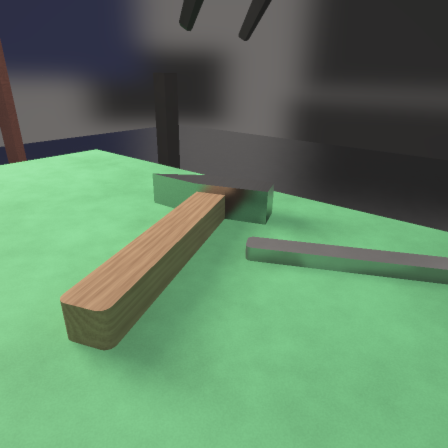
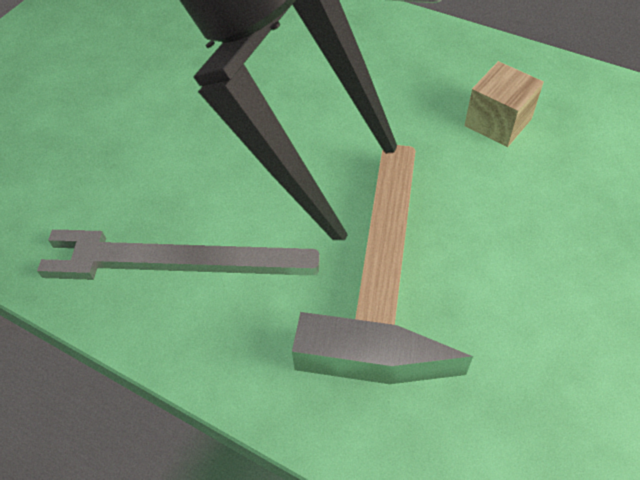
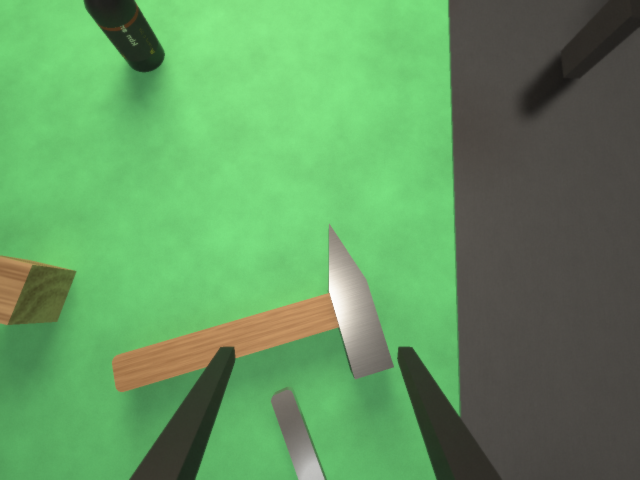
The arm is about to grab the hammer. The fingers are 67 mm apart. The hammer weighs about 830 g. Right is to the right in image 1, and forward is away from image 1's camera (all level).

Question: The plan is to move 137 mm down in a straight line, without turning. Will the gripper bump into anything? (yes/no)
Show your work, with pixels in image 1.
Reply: Path of the gripper's tip: (216, 34) to (215, 209)
Height above the table: 153 mm to 16 mm
After 120 mm, a finger hits the hammer at (238, 184).
Answer: yes
